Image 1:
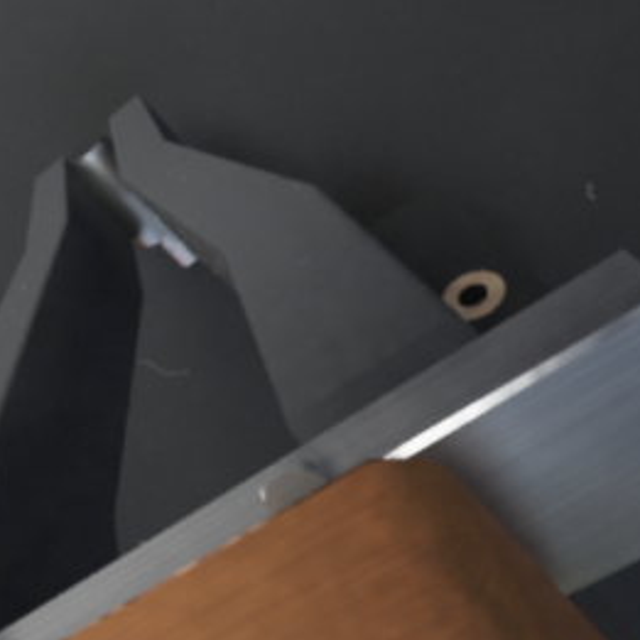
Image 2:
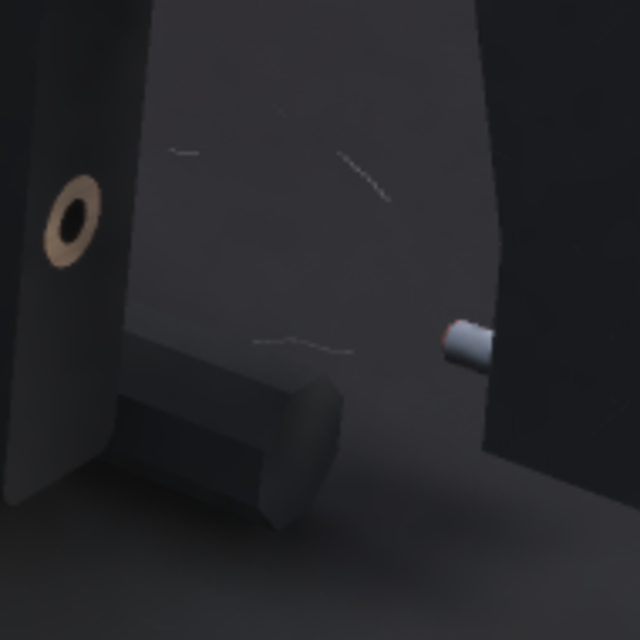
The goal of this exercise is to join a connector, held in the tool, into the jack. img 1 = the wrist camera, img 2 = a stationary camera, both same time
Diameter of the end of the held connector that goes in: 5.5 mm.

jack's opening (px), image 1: (472, 295)
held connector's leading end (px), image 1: (192, 258)
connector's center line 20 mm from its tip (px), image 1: (132, 196)
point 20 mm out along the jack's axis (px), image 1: (417, 226)
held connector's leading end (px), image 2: (448, 338)
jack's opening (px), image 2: (72, 221)
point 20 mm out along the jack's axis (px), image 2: (215, 272)
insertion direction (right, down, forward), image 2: [-0.73, -0.24, 0.63]
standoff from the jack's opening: 31.5 mm
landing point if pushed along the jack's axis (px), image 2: (230, 260)
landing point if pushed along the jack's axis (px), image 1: (277, 348)
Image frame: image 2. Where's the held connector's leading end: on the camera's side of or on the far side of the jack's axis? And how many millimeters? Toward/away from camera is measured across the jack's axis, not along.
43.1 mm to the far side
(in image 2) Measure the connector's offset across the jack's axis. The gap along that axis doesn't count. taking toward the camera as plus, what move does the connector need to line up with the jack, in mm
+43.1 mm
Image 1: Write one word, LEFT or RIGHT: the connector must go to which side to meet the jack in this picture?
RIGHT
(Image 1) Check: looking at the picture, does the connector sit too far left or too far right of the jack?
Too far left
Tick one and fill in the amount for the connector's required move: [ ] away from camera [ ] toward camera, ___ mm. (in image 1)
Toward camera, 22.6 mm
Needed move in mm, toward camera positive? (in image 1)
22.6 mm
